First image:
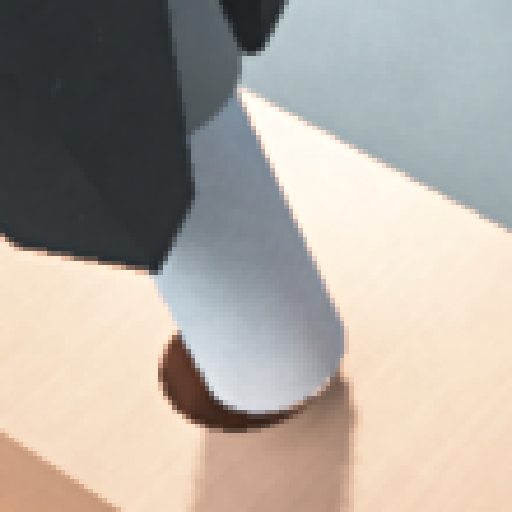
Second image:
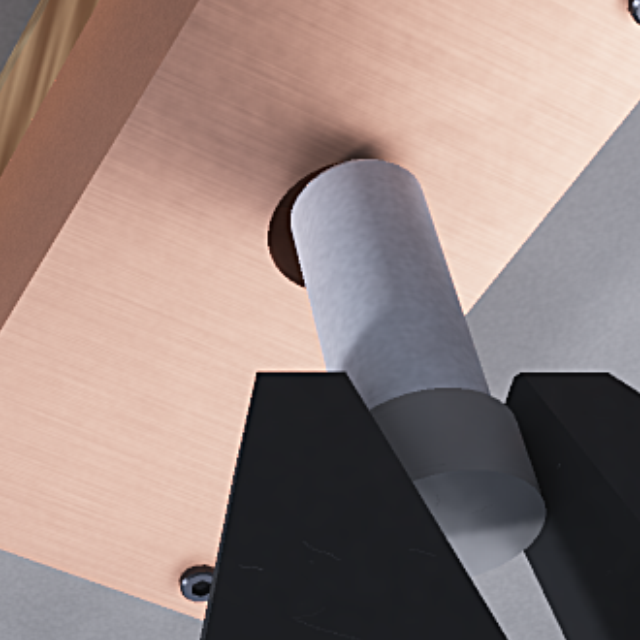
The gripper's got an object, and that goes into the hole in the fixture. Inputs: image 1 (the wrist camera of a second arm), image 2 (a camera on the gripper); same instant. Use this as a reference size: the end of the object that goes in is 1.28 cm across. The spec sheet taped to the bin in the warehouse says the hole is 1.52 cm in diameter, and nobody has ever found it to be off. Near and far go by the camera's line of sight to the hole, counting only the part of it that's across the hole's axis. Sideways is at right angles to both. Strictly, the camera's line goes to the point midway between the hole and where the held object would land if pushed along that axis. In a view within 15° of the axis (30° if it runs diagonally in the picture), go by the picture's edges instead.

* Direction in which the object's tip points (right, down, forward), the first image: [0.20, 0.66, 0.73]
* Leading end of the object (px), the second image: (354, 204)
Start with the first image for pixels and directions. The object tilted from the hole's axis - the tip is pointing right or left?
Right
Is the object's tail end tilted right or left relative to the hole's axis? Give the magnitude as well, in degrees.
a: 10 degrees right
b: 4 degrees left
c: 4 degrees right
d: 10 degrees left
d
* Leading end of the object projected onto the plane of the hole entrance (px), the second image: (351, 198)
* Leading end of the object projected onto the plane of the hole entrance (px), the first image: (282, 370)
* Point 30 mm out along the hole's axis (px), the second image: (423, 403)
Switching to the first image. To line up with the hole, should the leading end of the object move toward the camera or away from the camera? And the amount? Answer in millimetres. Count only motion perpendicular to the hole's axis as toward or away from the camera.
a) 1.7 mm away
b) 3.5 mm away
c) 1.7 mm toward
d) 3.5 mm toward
a
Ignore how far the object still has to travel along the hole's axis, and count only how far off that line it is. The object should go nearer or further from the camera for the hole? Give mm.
Further, 1.7 mm.
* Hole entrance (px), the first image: (245, 363)
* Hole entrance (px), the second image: (343, 228)
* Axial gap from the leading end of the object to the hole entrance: 1.3 mm
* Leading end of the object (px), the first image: (280, 361)
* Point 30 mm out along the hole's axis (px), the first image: (188, 116)
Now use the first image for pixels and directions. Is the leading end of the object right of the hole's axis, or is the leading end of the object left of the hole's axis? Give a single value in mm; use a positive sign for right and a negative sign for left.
+3.0
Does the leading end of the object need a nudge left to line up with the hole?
Yes
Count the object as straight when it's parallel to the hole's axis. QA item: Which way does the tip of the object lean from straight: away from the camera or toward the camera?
The tip leans 5° toward the camera.
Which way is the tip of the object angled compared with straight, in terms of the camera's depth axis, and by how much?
Toward the camera, 5°
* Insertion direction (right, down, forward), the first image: [0.00, 0.64, 0.77]
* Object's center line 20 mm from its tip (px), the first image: (199, 199)
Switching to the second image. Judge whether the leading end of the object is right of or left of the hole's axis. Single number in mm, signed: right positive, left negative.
+1.9
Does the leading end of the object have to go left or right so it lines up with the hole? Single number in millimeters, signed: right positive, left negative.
-1.9
